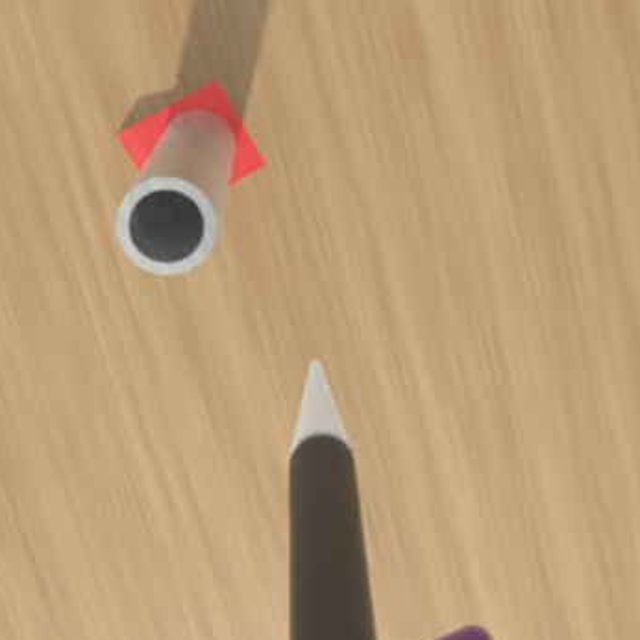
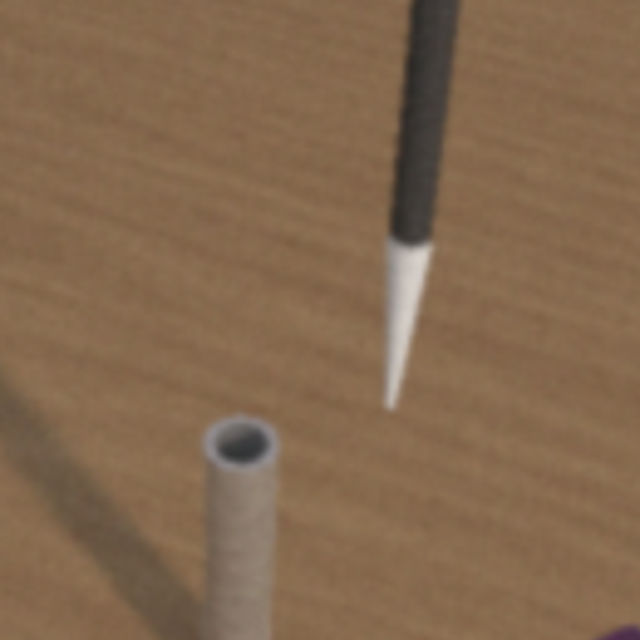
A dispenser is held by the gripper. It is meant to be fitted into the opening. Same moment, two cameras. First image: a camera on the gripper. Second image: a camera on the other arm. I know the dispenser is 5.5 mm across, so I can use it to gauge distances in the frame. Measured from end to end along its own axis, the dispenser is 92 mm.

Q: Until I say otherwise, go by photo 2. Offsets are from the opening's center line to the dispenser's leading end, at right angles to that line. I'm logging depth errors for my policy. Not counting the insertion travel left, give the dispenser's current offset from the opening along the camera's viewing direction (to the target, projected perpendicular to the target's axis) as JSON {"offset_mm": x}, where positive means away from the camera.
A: {"offset_mm": 5.5}

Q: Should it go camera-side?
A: Yes.

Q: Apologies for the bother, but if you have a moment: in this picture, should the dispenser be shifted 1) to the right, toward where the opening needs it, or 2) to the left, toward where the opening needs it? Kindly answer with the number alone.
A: 2
